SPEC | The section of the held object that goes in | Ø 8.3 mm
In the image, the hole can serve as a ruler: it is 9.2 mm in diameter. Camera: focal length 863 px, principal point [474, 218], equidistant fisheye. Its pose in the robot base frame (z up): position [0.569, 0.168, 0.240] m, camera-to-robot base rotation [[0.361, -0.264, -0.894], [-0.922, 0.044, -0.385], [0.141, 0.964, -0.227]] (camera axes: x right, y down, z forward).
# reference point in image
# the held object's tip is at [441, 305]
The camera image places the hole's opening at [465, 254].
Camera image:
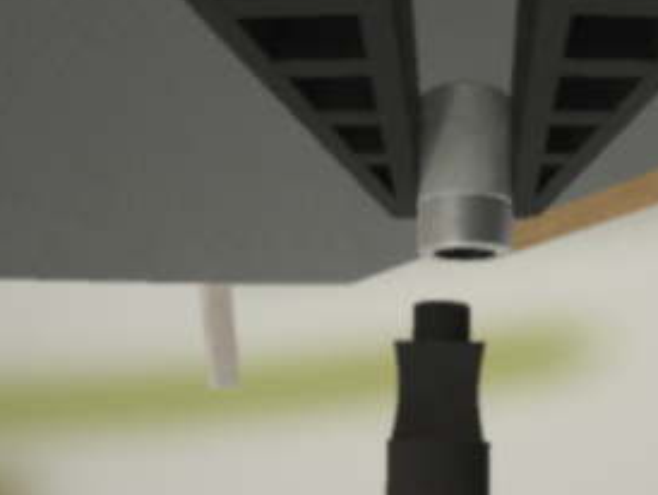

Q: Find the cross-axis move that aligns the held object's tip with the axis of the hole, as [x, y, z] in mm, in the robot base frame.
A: [3.3, -2.3, 0.5]
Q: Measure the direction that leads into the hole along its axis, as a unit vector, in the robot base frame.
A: [0.05, -0.13, -0.99]
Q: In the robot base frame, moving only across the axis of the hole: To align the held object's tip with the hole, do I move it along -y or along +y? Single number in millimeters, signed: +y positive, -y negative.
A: -2
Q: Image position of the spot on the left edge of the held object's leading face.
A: [414, 304]
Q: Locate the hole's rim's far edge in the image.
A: [464, 260]
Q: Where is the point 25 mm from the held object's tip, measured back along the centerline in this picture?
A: [437, 478]
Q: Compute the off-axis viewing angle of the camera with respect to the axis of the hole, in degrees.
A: 79 degrees
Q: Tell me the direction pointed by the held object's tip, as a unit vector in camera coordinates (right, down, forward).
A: [0.02, -0.96, 0.26]
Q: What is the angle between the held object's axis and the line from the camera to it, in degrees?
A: 80 degrees
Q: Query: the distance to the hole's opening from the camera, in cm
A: 12.4 cm
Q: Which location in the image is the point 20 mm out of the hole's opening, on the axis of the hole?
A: [465, 394]
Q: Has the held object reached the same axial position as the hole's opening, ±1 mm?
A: no
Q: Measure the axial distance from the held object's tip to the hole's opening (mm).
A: 7 mm
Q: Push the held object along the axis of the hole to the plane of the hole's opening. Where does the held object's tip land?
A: [442, 257]
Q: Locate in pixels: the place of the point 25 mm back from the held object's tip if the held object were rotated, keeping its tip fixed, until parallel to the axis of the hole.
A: [441, 478]
